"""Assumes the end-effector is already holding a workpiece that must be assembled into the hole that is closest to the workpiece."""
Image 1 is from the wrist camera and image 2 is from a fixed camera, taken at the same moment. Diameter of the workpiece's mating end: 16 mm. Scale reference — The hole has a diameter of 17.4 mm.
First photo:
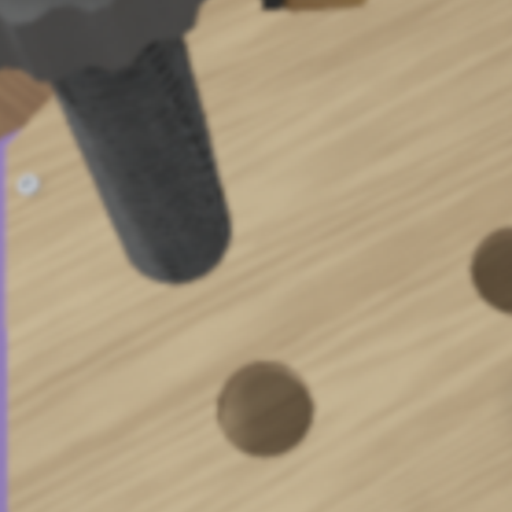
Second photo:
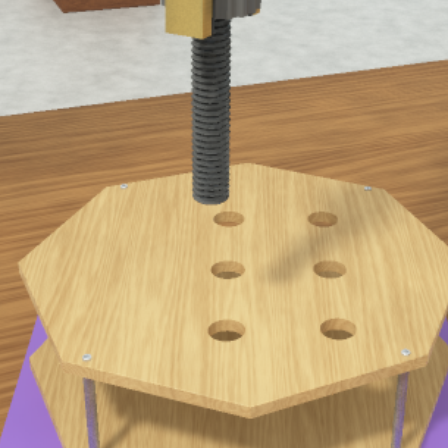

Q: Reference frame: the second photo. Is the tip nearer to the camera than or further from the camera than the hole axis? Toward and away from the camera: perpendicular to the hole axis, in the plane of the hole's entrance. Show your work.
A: The second photo: tip at (210, 196), hole at (226, 330)
The first photo: tip at (177, 233), hole at (265, 408)
Let g be the gap along the axis, d the offset away from the second photo's camera, and s the offset to the right in the second photo
s ≈ -6.7 mm
In the second photo it looks 56.9 mm out along the axis: 0.81 g + 0.59 d + 0.01 s = 56.9
In the first photo it looks -5.6 mm across the axis (right is positive): 0.97 d + 0.25 s = -5.6
Solving: g = 73.3 mm, d = -4.0 mm
Answer: Nearer

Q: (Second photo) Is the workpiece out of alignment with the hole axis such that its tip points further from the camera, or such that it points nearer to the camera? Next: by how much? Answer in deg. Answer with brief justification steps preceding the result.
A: If it were straight, the workpiece would be seen about 62° from end-on
It's seen about 61° from end-on
Its tail end leans 62 - 61 = 1° nearer to the camera, so its tip points further from the camera
Answer: Further, 1°

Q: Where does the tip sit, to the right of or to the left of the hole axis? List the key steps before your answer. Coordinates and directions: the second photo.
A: Tip at (210, 196), hole at (226, 330)
Gap along the axis ≈ 73.3 mm
Pushed straight in, it lands at (212, 335)
Its miss has a component of 14.6 px to the left
Scale that way ≈ 2.18 px/mm
Offset = 14.6 / 2.18 = 6.7 mm
Answer: Left

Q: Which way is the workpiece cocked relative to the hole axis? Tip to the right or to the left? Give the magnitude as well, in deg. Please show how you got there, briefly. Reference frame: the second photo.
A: Tip at (210, 196)
50 mm back along its center line: (211, 88)
If it were straight, that would be at (210, 88)
The difference has a component of 1.0 px to the right
At about 2.51 px/mm, that's 1.0 / 2.51 = 0.4 mm
Its tail end leans asin(0.4 / 50) = 0° that way
Answer: 0°
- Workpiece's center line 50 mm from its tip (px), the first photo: (121, 72)
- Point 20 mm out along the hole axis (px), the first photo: (256, 374)
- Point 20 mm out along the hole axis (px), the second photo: (226, 294)
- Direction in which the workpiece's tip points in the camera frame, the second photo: [-0.09, 0.87, 0.48]
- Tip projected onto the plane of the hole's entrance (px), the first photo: (227, 387)
